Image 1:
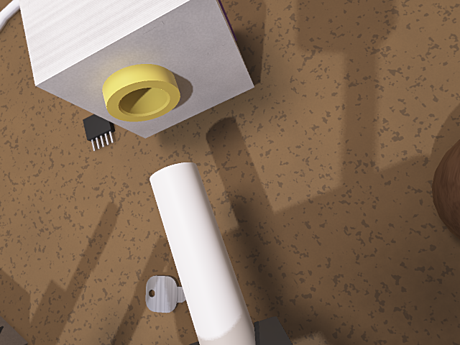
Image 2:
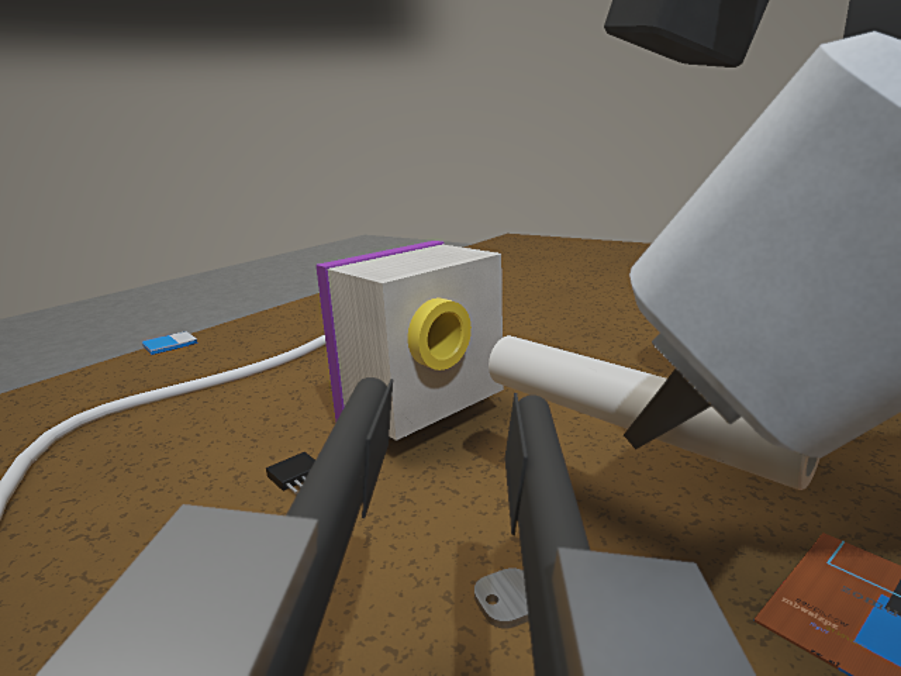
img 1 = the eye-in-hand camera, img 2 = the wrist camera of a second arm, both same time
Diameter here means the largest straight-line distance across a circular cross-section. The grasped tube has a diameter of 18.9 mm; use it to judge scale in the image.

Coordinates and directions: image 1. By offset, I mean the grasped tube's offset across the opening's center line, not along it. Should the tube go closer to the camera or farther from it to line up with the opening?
Closer
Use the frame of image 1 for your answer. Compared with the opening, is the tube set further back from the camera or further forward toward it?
Further back
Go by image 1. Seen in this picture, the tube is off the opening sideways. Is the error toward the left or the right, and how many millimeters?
Toward the right, 3 mm
